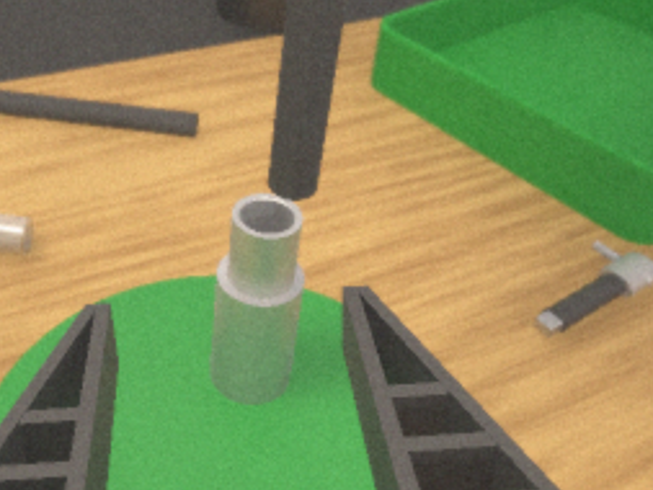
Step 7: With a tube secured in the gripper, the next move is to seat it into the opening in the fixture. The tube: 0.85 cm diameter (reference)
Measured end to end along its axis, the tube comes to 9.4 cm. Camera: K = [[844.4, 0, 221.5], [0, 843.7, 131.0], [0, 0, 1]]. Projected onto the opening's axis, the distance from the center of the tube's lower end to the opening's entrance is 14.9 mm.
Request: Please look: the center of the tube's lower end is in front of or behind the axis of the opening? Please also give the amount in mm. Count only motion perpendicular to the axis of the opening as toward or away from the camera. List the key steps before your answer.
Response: Lower end at (292,183), opening at (267,215)
Gap along the axis ≈ 14.9 mm
Pushed straight in, it lands at (283,251)
Its miss has a component of 33.4 px toward the viewer
Scale that way ≈ 3.51 px/mm
Offset = 33.4 / 3.51 = 9.5 mm
Answer: In front, 9.5 mm

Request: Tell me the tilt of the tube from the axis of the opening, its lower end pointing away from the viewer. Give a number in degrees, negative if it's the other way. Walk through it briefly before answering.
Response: If it were straight, the tube would be seen about 54° from end-on
It's seen about 49° from end-on
Its upper end leans 54 - 49 = 5° toward the viewer, so its lower end points away from the viewer
Answer: 5

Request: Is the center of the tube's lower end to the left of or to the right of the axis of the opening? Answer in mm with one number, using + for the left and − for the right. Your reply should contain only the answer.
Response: -3.8

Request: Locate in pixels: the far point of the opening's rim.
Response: (269,198)

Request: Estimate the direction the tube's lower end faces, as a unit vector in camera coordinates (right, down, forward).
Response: [-0.05, 0.79, 0.61]
